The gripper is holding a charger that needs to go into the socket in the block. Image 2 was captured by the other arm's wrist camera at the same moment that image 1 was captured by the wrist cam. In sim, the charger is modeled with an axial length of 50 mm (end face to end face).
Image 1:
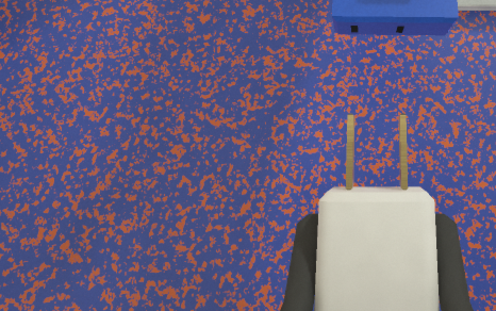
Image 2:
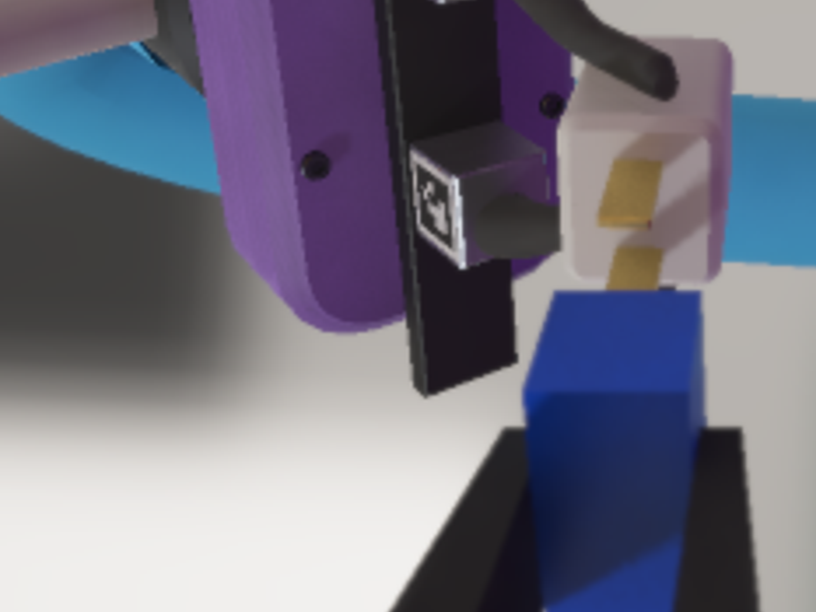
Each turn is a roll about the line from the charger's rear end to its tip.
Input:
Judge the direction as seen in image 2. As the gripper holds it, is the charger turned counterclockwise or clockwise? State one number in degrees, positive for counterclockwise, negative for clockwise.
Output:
0.0
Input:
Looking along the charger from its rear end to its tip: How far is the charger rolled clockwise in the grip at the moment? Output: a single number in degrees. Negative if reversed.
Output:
0.0
